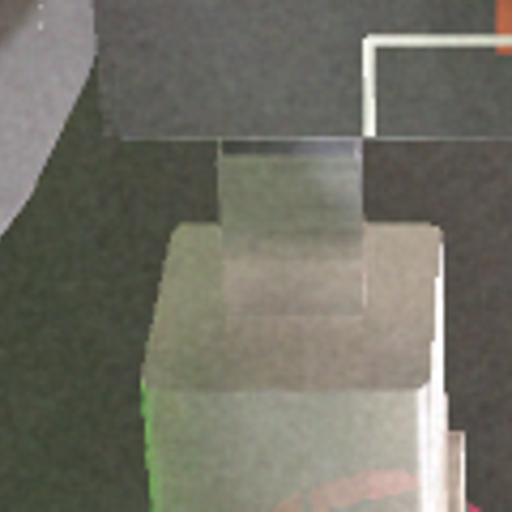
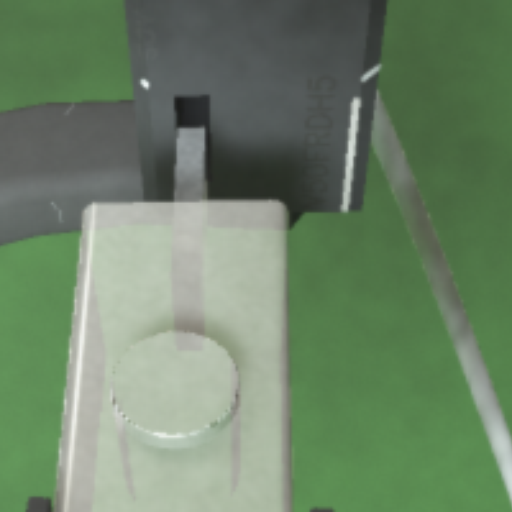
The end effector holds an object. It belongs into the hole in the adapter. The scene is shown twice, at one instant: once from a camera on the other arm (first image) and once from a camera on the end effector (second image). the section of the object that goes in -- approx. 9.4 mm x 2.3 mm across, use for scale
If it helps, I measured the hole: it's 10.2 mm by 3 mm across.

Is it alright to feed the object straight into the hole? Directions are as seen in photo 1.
Yes. It's lined up and straight, so slide it straight in.
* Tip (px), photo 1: (288, 143)
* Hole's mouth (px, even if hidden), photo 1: (282, 101)
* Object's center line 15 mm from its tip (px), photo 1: (297, 320)
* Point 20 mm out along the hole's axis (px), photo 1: (294, 338)
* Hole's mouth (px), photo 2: (193, 140)
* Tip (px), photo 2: (193, 166)
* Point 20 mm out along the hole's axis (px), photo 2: (187, 317)
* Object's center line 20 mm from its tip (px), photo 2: (186, 350)
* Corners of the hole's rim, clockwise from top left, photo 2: (173, 96), (209, 95), (212, 182), (179, 182)
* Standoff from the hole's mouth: 3.5 mm
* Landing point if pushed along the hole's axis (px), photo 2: (194, 138)
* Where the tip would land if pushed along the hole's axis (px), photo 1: (286, 100)
